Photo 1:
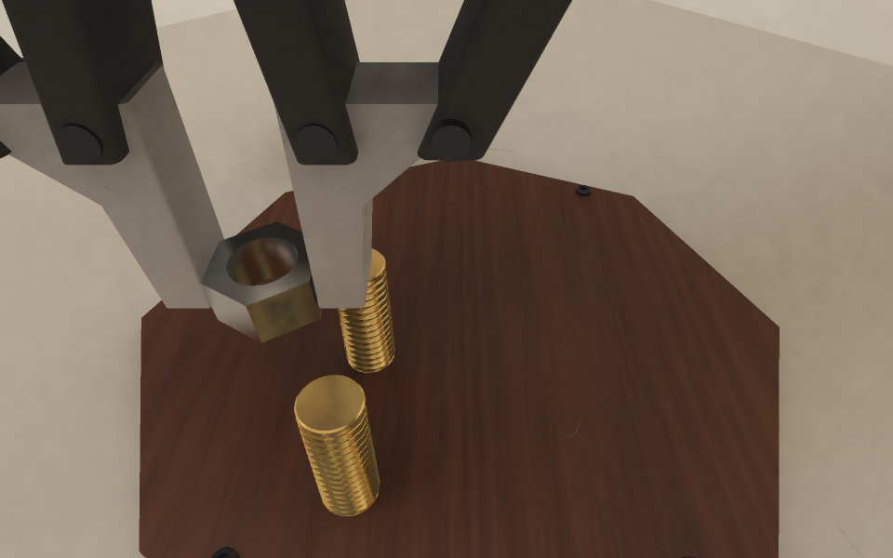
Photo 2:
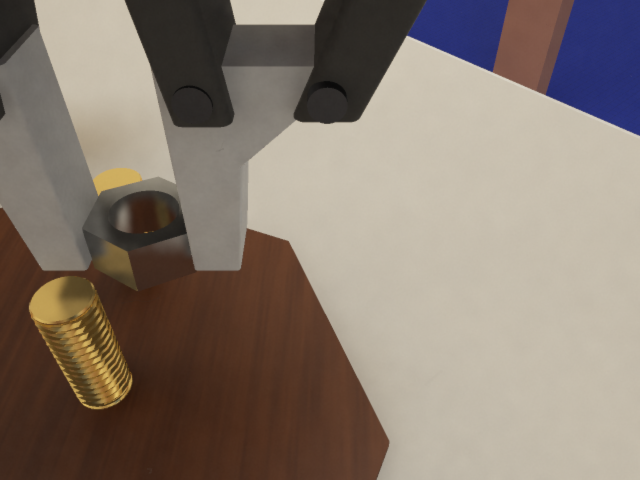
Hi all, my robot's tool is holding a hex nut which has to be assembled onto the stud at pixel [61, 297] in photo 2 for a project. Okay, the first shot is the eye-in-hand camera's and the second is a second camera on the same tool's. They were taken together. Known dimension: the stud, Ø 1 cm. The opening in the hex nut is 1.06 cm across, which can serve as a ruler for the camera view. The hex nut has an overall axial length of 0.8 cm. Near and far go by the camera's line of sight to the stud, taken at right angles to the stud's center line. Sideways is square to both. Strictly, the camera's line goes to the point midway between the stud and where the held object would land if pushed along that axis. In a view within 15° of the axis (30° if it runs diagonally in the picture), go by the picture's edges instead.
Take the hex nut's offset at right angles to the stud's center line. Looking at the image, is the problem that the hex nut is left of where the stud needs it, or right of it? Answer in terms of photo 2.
It's right of it.

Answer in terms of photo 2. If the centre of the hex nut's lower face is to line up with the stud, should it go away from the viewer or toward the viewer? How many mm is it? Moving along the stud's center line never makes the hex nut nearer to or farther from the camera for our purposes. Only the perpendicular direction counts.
Toward, 2.4 mm

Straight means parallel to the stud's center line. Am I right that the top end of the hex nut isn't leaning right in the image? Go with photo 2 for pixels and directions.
No

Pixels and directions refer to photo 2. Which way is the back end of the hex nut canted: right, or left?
It's canted right.
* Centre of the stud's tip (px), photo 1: [358, 263]
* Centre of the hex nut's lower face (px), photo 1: [276, 299]
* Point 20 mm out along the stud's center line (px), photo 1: [343, 163]
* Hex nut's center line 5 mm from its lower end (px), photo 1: [268, 277]
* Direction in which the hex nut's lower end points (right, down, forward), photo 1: [0.04, 0.71, 0.71]
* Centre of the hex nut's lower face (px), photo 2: [153, 251]
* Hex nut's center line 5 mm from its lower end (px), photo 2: [148, 228]
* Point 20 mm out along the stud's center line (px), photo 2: [11, 195]
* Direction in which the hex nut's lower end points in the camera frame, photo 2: [-0.04, 0.75, 0.66]
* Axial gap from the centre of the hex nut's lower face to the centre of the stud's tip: 0.6 mm
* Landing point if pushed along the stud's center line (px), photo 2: [153, 254]
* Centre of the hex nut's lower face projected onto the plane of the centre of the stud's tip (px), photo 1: [277, 301]
